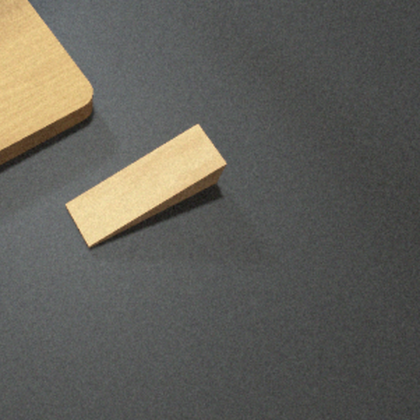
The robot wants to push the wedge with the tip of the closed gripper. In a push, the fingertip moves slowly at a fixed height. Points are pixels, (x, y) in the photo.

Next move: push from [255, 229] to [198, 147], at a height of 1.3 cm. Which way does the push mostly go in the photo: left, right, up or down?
up

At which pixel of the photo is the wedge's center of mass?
[159, 180]

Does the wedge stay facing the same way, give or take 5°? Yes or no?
No
